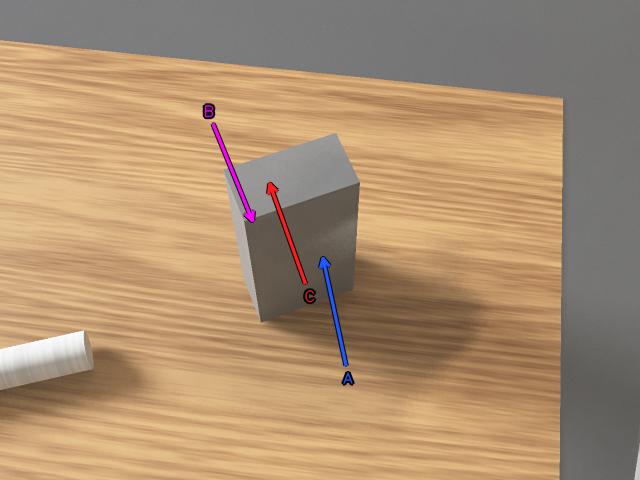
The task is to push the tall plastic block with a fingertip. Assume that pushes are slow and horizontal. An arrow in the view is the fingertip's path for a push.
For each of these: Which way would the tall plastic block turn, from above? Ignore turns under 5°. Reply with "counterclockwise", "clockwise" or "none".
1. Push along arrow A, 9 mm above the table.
counterclockwise
